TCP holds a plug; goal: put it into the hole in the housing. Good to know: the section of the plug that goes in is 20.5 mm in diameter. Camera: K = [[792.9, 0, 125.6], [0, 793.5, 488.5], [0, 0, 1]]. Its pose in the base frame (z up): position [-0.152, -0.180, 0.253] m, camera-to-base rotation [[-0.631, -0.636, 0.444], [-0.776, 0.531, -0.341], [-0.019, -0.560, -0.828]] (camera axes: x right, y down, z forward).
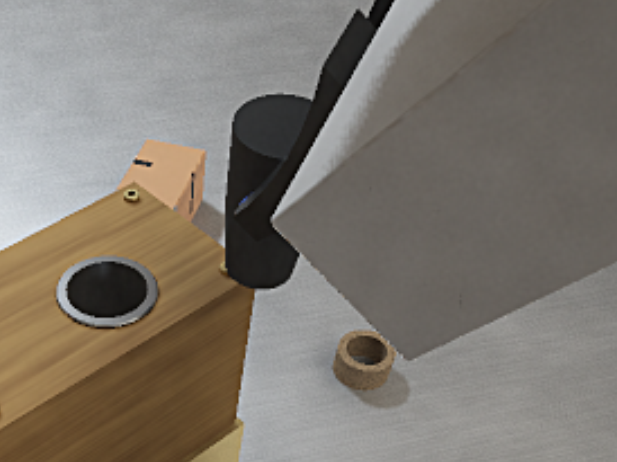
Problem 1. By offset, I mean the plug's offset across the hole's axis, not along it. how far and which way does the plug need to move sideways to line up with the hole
37.7 mm left

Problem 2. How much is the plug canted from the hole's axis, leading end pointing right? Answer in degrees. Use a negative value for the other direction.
-1

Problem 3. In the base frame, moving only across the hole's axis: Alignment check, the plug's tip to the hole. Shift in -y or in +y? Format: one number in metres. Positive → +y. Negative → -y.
+0.0268

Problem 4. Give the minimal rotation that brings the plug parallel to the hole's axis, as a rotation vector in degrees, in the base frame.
[1, 3, 0]

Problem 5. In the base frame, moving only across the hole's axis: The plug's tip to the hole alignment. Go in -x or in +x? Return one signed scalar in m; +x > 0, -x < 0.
+0.0265

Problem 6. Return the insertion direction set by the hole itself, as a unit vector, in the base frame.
[0.00, 0.00, -1.00]

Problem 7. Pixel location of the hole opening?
[106, 289]

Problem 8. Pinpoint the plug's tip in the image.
[259, 265]

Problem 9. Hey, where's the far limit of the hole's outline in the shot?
[110, 261]

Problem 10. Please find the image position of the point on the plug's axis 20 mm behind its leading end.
[272, 196]

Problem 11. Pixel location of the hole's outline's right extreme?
[147, 290]

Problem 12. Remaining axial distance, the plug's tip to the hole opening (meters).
0.0101 m

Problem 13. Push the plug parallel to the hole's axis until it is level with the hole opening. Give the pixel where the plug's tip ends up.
[254, 296]

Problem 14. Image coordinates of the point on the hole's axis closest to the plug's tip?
[105, 257]

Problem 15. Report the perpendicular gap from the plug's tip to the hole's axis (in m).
0.0377
